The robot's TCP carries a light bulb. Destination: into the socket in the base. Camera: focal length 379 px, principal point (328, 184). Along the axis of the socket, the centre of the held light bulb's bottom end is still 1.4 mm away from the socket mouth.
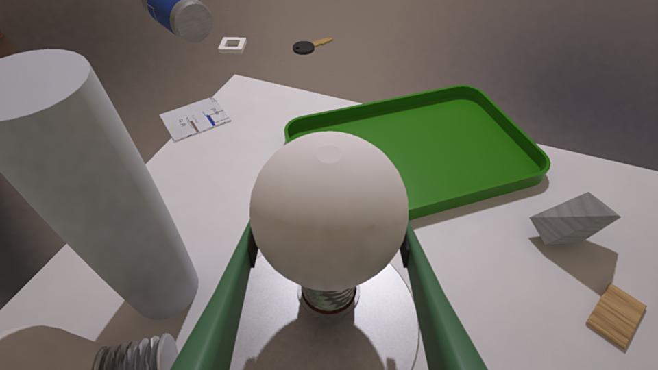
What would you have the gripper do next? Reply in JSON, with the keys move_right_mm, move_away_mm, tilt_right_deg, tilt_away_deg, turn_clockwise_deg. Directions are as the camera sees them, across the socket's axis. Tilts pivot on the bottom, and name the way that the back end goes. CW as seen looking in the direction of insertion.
{"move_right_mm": 0.0, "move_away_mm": -0.1, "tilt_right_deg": 0, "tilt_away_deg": 0, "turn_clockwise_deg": 0}

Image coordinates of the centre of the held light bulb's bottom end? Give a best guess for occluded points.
(328, 286)

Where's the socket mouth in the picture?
(328, 287)

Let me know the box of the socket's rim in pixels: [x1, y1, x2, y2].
[301, 263, 356, 314]

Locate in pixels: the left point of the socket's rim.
(301, 287)

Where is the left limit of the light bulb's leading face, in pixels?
(304, 286)

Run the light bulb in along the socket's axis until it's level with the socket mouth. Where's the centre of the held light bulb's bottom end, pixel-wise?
(328, 287)

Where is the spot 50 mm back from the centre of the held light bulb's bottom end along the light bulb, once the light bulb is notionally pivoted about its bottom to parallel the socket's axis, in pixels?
(328, 224)
